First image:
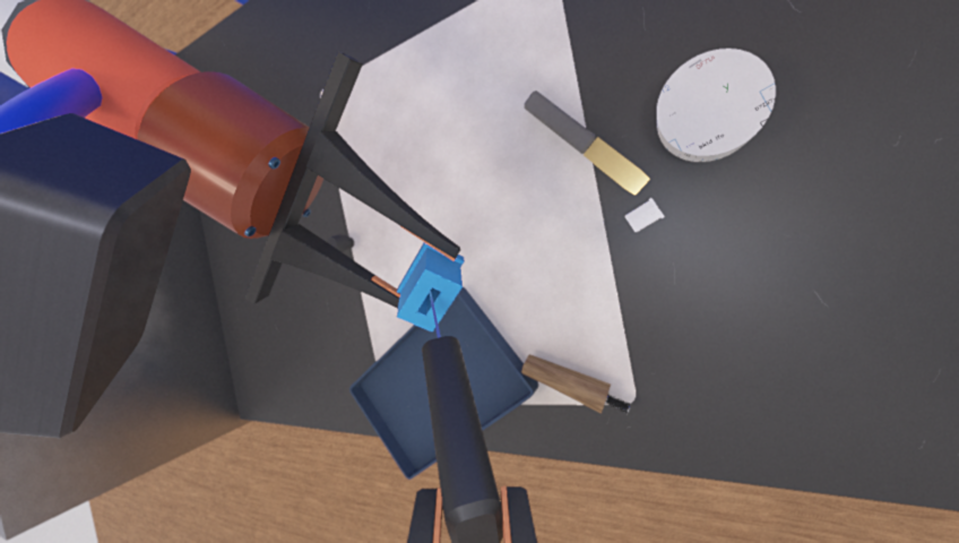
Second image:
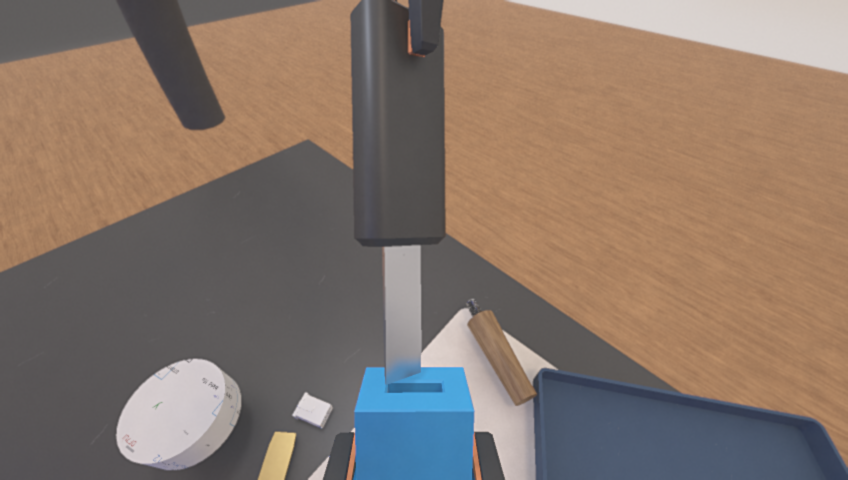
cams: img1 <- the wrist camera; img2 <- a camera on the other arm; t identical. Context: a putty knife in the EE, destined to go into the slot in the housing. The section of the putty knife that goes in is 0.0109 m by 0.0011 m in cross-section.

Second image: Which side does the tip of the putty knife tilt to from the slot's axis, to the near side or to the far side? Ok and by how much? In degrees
near side, 8°
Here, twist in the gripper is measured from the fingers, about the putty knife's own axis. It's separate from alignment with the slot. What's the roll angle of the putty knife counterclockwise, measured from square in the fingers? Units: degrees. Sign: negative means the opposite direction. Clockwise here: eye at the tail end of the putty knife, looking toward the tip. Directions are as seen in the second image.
6
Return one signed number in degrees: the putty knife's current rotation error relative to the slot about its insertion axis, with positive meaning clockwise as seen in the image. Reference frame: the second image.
-37
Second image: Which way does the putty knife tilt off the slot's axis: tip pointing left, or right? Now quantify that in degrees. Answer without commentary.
right, 1°
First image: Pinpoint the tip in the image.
[431, 300]
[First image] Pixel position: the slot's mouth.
[429, 302]
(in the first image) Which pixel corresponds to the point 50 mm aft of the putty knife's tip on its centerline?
[450, 394]
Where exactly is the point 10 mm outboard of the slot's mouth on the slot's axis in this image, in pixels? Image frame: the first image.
[428, 316]
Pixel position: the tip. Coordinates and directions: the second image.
[403, 378]
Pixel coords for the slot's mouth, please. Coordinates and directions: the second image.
[414, 385]
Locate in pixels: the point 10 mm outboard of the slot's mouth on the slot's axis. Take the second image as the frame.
[415, 350]
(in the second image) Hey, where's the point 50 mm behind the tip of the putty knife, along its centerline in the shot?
[401, 181]
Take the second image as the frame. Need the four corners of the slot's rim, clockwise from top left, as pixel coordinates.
[388, 381], [441, 380], [442, 391], [386, 391]
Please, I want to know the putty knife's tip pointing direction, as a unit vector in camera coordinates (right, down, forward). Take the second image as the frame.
[0.01, 1.00, 0.03]
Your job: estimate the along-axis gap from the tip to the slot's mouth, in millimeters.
2.3 mm
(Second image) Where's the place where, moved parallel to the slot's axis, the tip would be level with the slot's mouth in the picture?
[403, 386]
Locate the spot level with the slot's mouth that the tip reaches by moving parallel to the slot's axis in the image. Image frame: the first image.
[432, 297]
